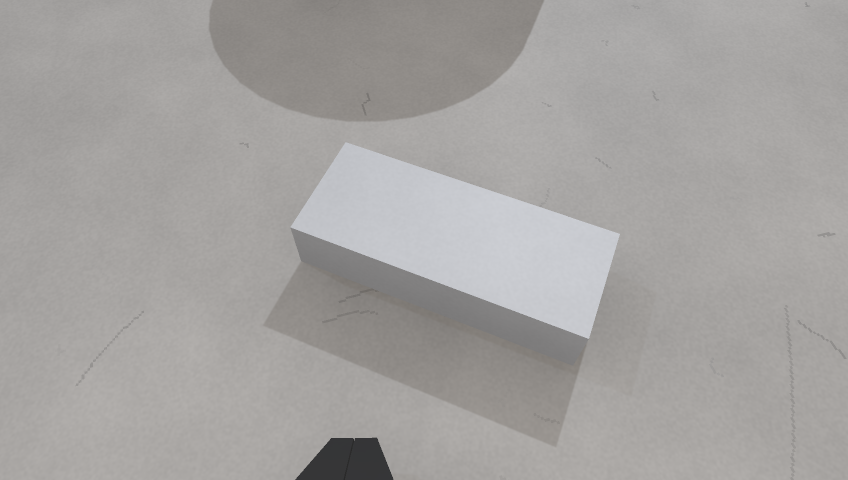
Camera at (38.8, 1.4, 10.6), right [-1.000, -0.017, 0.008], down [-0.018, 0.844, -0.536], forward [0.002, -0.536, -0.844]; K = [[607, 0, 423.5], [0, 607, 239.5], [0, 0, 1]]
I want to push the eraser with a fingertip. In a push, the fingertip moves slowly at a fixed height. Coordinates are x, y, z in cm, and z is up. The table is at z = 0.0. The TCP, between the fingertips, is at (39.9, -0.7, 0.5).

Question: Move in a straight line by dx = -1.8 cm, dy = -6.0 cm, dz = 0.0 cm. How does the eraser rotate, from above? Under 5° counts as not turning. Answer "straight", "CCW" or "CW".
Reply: CW

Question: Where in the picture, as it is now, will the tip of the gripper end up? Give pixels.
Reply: (460, 170)

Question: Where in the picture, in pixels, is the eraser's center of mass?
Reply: (453, 248)

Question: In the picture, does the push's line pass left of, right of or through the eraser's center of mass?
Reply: Left of it
